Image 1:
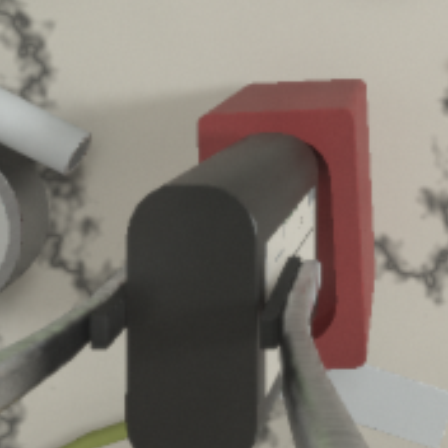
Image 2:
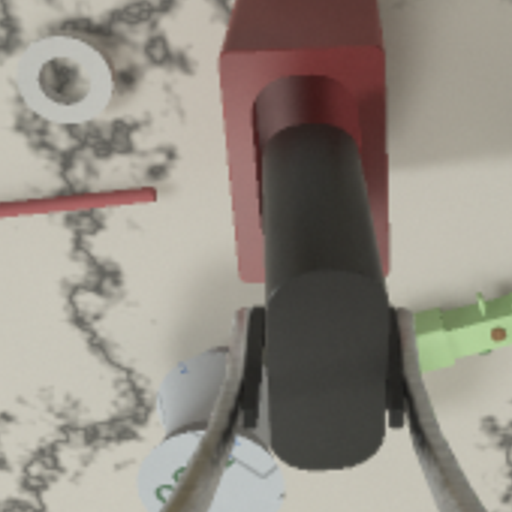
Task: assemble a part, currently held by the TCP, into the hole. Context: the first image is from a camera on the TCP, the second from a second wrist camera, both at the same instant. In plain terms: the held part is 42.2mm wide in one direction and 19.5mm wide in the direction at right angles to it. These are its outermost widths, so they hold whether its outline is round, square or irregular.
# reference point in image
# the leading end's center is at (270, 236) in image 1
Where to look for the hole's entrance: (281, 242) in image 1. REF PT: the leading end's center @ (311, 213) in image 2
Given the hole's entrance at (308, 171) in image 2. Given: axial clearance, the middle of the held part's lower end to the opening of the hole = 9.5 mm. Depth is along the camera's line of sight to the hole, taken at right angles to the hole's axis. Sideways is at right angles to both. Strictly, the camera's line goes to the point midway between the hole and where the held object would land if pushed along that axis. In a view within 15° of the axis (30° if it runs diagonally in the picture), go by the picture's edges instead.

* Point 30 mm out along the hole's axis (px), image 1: (255, 299)
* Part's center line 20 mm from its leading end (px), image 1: (243, 269)
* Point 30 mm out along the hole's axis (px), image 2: (305, 251)
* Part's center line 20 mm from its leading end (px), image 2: (317, 272)
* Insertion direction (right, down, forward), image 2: [0.01, -0.40, 0.92]
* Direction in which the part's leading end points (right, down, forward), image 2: [-0.07, -0.43, 0.90]
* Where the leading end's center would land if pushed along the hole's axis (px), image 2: (311, 189)
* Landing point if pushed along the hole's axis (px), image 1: (278, 222)
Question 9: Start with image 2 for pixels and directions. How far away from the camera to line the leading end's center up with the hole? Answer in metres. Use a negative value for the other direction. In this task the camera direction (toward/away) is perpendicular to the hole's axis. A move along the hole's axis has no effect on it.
-0.0044
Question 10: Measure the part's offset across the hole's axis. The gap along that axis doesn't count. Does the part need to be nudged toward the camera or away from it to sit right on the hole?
Toward it
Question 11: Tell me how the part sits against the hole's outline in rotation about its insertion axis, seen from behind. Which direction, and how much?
Clockwise, 3 degrees
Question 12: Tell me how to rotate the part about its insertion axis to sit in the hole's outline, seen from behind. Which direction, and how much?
Counterclockwise, 3 degrees
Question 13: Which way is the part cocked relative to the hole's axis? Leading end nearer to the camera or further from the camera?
Nearer
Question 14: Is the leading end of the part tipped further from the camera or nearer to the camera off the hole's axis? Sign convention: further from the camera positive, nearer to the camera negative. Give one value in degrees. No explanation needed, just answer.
-2
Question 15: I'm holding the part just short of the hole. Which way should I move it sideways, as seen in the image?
Left.
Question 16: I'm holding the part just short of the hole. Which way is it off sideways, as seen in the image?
Right.
